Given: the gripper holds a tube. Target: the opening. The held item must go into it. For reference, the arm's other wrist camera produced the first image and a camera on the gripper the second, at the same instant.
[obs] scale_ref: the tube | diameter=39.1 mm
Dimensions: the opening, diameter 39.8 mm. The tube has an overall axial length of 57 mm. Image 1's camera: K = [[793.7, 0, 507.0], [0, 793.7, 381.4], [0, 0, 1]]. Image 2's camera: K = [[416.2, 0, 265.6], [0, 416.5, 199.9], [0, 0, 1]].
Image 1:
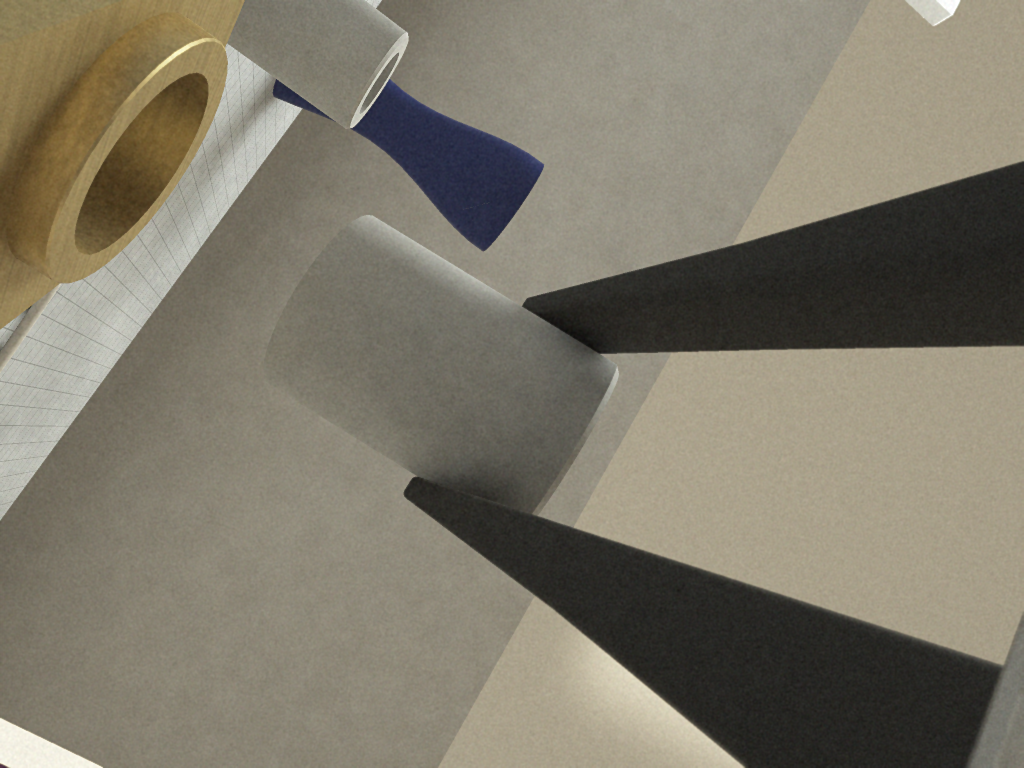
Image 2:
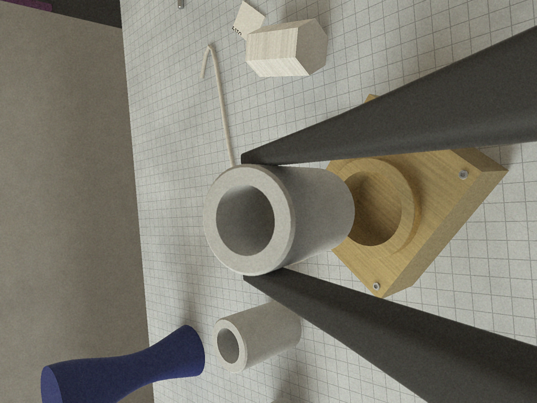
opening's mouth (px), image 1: (145, 165)
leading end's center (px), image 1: (323, 301)
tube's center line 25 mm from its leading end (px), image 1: (430, 367)
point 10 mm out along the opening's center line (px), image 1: (193, 197)
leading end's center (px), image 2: (314, 210)
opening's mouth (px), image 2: (366, 208)
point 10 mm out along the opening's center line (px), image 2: (355, 210)
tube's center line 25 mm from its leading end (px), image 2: (288, 213)
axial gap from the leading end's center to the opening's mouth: 40 mm
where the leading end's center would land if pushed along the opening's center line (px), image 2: (362, 204)
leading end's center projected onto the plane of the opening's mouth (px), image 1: (139, 179)
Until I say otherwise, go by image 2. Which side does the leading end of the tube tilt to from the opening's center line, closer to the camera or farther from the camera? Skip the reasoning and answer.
farther
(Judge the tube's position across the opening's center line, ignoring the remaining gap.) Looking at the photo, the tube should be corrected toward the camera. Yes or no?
Yes
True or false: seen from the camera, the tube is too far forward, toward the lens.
False
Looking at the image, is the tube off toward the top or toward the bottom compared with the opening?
It's off toward the top of the image.
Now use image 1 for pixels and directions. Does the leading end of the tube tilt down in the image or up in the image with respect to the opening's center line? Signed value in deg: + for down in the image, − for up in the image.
2
